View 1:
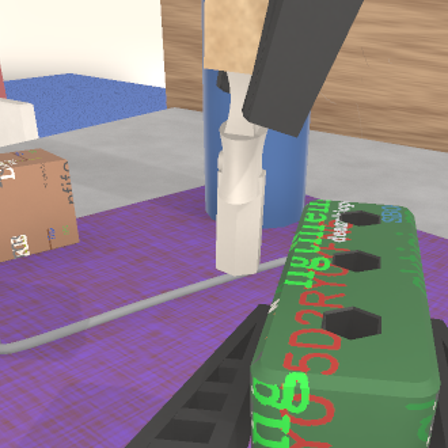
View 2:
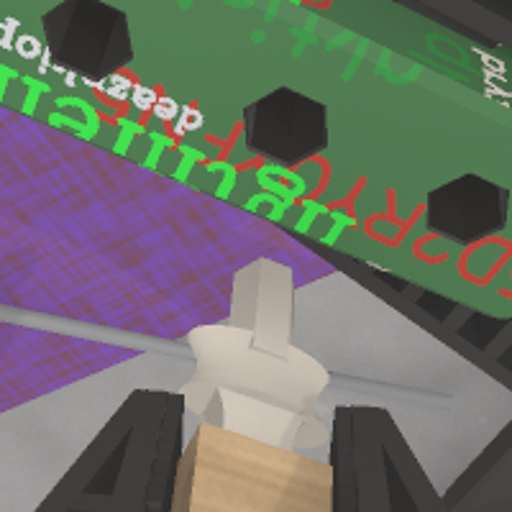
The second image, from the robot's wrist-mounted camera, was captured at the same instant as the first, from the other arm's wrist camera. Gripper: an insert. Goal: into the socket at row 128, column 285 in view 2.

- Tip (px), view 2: [265, 282]

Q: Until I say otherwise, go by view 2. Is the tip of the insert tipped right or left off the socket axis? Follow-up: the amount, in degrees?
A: Left, 1°
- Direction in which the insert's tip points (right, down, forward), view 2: [0.09, -0.70, 0.70]
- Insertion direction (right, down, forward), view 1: [-0.05, 0.86, 0.50]

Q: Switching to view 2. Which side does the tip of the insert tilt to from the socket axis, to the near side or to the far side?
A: Far side

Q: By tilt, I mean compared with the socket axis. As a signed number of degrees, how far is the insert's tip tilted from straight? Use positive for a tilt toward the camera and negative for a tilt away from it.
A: -3°
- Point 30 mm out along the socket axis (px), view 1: [369, 113]

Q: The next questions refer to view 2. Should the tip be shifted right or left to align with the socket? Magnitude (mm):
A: Right, 0.3 mm
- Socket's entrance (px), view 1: [356, 260]
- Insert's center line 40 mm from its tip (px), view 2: [248, 489]
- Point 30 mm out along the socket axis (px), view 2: [267, 282]
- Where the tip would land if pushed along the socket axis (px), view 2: [265, 280]
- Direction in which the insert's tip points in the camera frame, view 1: [-0.12, 0.86, 0.50]
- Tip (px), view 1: [238, 266]

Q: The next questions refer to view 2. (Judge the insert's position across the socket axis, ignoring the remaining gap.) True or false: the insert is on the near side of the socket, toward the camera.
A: False

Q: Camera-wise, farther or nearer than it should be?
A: Farther
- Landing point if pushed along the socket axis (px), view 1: [238, 268]
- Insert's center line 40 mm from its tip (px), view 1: [248, 50]

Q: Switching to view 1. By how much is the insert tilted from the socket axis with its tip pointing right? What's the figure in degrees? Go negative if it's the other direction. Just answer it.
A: -4

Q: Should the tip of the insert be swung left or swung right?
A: It should be swung right.
